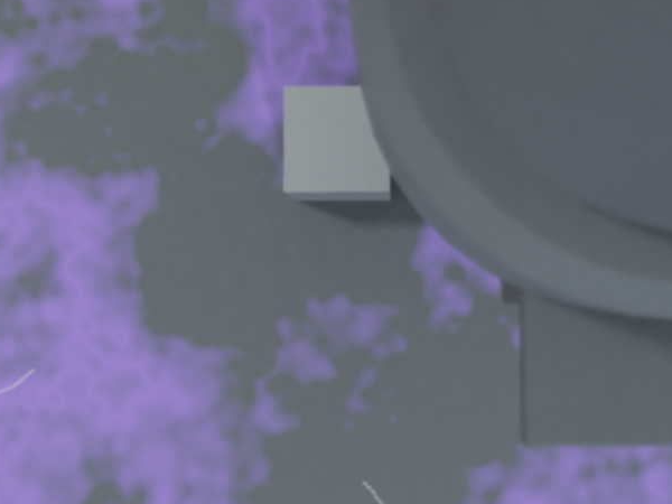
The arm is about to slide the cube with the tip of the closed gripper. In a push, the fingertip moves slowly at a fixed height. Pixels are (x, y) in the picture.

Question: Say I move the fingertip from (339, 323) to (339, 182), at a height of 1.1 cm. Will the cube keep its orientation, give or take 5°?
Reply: Yes
